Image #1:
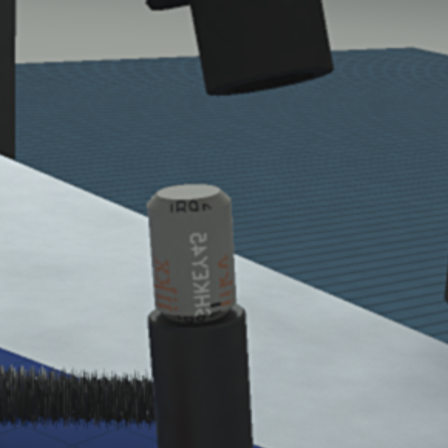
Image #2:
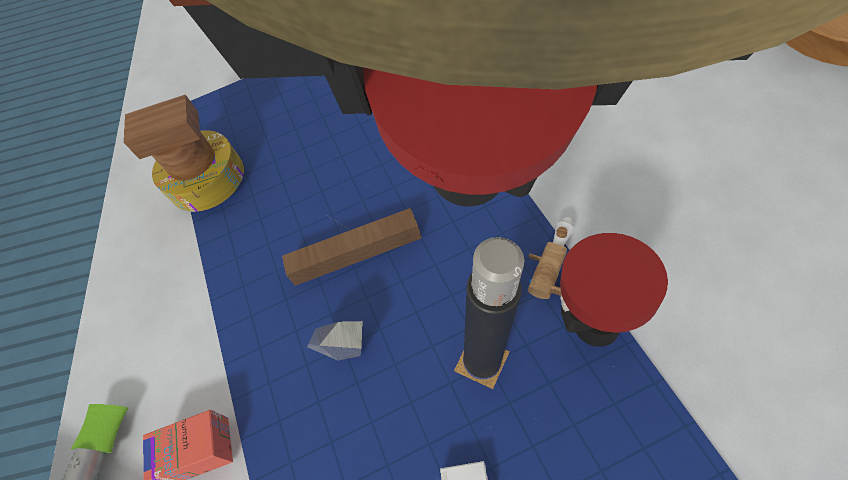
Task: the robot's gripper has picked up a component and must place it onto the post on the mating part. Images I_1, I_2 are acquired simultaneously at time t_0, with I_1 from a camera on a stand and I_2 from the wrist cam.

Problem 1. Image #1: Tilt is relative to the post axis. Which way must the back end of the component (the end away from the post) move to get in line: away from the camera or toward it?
Toward it
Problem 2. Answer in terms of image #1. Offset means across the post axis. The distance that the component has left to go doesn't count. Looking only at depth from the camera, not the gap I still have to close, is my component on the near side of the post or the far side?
It's on the near side.
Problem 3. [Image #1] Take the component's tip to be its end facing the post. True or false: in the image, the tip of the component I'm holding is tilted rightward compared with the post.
True
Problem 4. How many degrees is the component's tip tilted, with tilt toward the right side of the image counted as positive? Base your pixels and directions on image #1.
7°
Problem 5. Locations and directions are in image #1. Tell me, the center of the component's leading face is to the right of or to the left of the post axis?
Right
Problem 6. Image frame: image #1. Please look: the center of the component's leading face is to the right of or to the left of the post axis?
Right
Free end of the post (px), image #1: (188, 191)
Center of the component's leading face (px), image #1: (270, 82)
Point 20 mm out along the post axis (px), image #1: (181, 86)
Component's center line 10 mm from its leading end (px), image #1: (260, 26)
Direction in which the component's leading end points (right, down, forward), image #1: [0.18, 0.98, 0.09]
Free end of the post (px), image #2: (499, 256)
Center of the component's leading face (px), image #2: (468, 169)
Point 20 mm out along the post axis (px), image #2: (504, 224)
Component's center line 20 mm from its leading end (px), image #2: (471, 143)
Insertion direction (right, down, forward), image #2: [0.06, 0.48, 0.88]
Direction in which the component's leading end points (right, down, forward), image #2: [0.05, 0.20, 0.98]
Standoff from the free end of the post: 21.9 mm
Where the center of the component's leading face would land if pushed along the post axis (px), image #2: (466, 208)
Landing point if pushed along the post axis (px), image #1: (275, 202)
